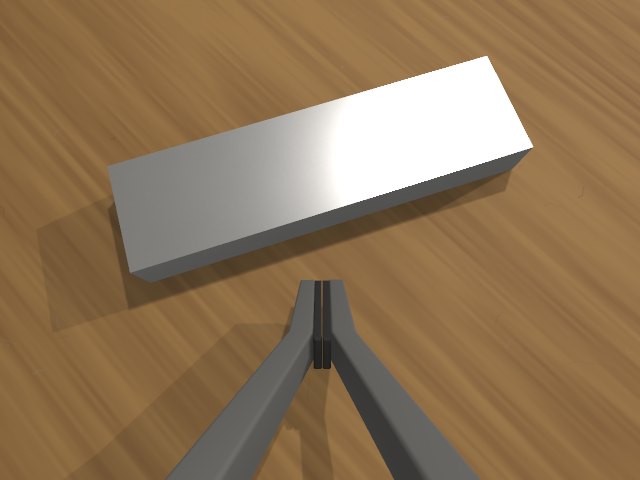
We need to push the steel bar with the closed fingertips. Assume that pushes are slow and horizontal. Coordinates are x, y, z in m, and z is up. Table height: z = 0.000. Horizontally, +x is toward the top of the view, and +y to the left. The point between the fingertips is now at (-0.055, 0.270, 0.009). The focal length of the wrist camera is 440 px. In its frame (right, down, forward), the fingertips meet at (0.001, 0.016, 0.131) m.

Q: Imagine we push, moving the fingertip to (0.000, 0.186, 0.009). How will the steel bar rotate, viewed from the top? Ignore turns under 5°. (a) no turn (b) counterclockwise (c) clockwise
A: a

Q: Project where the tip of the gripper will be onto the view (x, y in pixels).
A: (574, 129)
